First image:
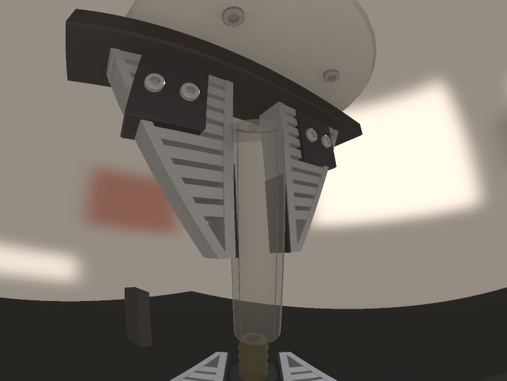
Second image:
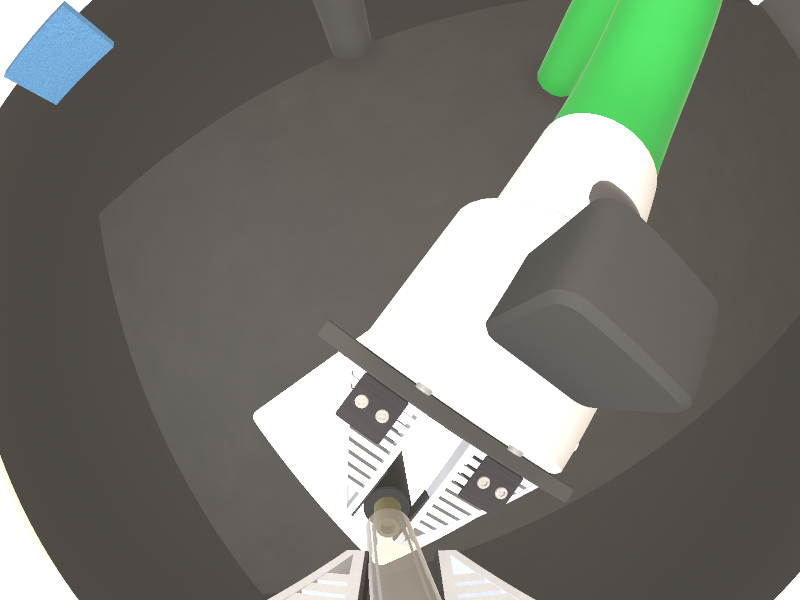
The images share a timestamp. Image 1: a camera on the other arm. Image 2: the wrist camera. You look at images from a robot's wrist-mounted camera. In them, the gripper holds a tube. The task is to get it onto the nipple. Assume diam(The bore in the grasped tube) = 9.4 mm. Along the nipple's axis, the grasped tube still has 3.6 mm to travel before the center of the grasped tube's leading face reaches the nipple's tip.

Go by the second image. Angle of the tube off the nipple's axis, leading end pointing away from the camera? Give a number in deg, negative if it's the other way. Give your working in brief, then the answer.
If it were straight, the tube would be seen about 29° from end-on
It's seen about 24° from end-on
Its rear end leans 29 - 24 = 5° towards the camera, so its leading end points away from the camera
Answer: 5

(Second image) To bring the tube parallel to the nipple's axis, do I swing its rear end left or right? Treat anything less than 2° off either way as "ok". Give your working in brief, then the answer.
Leading end at (388, 527)
30 mm back along its center line: (400, 579)
If it were straight, that would be at (390, 589)
The difference has a component of 10.0 px right
At about 4.85 px/mm, that's 10.0 / 4.85 = 2.1 mm
Its rear end leans asin(2.1 / 30) = 4° that way, so its leading end points left
Answer: Left

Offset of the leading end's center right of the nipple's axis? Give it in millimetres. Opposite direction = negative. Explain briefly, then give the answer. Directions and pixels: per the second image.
Leading end at (388, 527), nipple at (387, 527)
Gap along the axis ≈ 3.6 mm
Pushed straight on, it lands at (388, 522)
Its miss has a component of 0.5 px right
Scale that way ≈ 3.4 px/mm
Offset = 0.5 / 3.4 = 0.1 mm
Answer: 0.1

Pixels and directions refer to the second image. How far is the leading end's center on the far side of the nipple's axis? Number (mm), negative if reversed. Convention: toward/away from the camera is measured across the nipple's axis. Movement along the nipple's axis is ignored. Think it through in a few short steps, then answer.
The second image: leading end at (388, 527), nipple at (387, 527)
The first image: leading end at (257, 331), nipple at (253, 338)
Let g be the gap along the axis, d the offset away from the second image's camera, and s the offset to the right in the second image
s ≈ 0.2 mm
In the second image it looks -0.1 mm out along the axis: 0.48 g + 0.88 d = -0.1
In the first image it looks 2.1 mm out along the axis: 0.84 g + 0.44 d - 0.33 s = 2.1
Solving: g = 3.7 mm, d = -2.1 mm
Answer: -2.1

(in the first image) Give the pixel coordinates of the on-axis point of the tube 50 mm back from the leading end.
(257, 143)

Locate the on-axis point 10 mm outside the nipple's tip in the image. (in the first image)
(253, 309)

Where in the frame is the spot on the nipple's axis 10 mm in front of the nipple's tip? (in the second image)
(388, 544)

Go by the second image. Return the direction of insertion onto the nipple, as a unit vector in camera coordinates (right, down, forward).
[-0.04, 0.15, 0.99]

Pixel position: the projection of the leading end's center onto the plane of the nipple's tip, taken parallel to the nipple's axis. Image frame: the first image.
(257, 341)
